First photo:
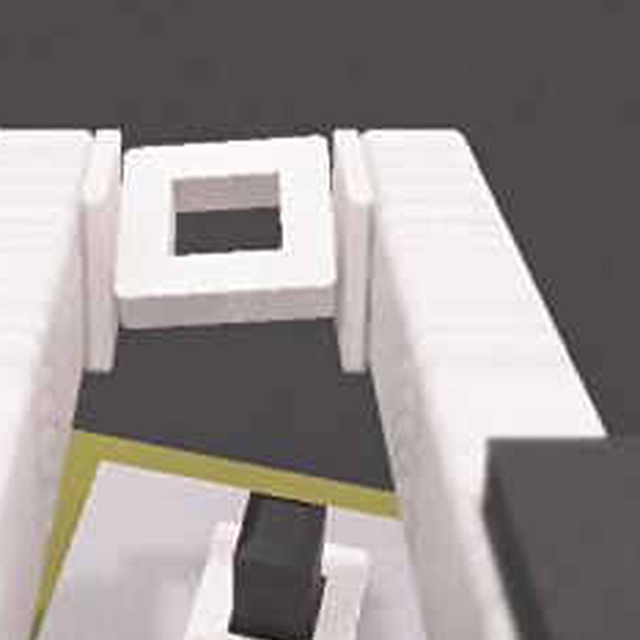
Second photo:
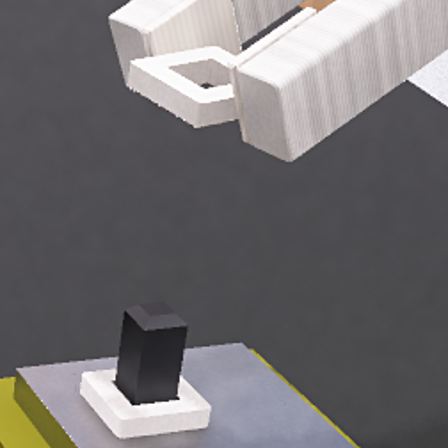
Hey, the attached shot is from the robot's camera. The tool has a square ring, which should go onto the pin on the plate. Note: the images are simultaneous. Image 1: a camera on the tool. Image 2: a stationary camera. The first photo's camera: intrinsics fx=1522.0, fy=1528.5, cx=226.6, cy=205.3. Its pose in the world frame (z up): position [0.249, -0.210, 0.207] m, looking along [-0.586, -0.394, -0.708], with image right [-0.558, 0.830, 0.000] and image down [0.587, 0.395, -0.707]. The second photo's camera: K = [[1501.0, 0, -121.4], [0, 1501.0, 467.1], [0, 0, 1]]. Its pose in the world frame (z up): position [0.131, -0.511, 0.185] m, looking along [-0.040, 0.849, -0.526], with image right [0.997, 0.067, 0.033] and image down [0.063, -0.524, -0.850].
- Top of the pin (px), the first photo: [281, 521]
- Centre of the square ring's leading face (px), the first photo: [229, 247]
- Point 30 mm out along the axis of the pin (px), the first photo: [288, 343]
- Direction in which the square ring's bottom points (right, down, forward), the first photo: [0.09, 0.72, 0.69]
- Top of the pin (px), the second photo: [157, 308]
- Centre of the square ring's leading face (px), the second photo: [203, 98]
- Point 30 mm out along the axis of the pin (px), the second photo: [179, 152]
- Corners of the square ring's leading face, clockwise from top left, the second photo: [124, 85], [210, 69], [284, 110], [196, 129]
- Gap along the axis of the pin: 41.5 mm
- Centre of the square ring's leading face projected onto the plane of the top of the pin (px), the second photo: [170, 322]
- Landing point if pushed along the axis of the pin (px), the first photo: [229, 508]
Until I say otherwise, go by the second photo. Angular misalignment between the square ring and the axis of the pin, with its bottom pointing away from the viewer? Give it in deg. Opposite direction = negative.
5
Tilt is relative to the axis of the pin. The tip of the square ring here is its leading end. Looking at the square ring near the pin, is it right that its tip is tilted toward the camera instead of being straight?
No
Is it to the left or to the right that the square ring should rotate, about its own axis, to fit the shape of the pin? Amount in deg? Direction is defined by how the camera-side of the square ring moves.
13° left
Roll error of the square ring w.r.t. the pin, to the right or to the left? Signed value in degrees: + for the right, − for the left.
13
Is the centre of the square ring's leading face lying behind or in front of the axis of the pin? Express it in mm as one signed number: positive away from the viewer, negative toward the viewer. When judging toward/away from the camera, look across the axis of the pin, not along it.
-5.3
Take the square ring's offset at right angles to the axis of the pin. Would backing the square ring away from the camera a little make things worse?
No
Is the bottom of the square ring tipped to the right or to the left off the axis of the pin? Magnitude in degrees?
2° left
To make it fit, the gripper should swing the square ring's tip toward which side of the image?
Right
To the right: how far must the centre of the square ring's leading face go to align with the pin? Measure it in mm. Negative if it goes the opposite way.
-2.6
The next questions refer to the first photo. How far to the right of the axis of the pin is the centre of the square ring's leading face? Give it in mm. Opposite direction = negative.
-5.7
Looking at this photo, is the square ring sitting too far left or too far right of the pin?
It's sitting too far left.
